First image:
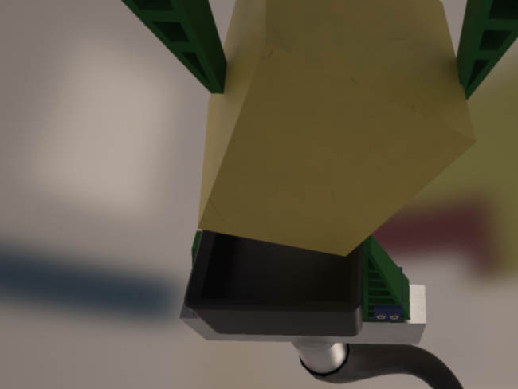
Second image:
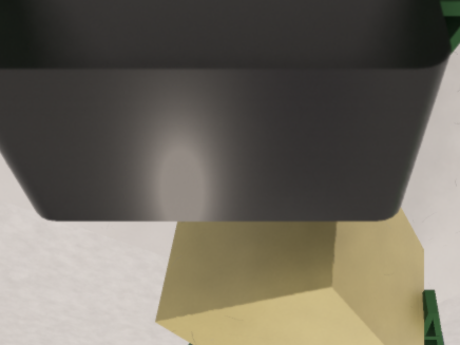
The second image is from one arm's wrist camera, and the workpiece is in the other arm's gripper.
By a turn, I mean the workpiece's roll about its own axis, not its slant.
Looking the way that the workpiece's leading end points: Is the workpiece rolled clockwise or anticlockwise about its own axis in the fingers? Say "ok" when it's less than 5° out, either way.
Anticlockwise
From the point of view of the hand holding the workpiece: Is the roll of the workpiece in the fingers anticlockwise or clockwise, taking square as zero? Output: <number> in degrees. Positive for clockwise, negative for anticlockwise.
-8
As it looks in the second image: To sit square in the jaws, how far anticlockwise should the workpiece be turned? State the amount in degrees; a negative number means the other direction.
8
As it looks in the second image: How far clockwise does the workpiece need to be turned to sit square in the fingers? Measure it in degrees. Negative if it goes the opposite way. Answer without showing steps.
-8
